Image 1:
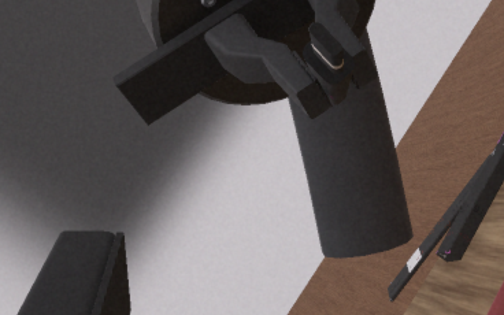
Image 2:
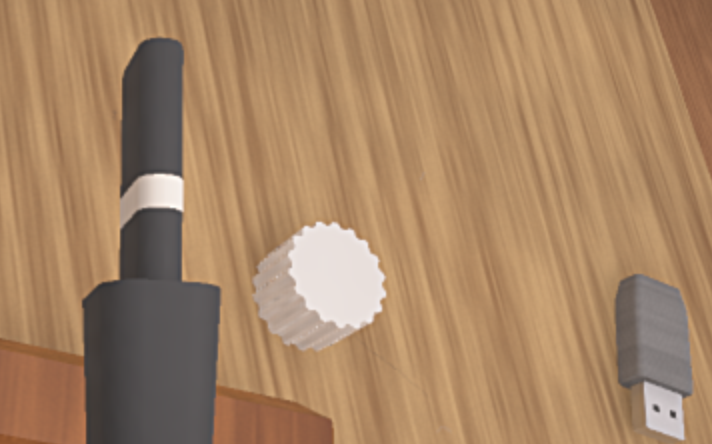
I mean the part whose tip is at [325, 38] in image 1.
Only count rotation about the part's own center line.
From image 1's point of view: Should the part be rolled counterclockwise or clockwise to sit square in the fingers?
clockwise
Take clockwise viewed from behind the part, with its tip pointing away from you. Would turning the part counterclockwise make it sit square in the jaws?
yes
